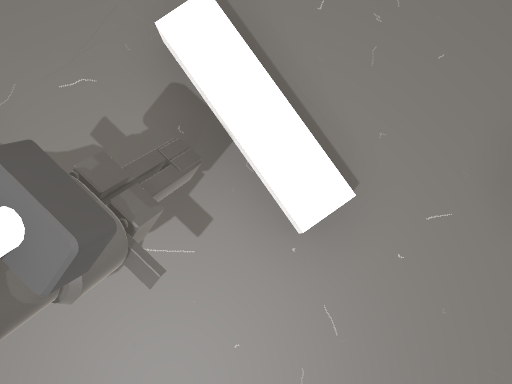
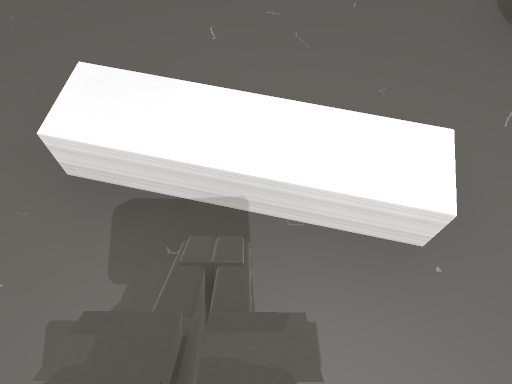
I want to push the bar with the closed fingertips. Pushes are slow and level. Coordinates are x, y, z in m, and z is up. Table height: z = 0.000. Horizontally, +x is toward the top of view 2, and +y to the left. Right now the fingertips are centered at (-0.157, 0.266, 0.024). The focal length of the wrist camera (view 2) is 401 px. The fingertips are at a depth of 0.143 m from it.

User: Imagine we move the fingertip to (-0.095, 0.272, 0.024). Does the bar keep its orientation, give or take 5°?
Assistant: No.
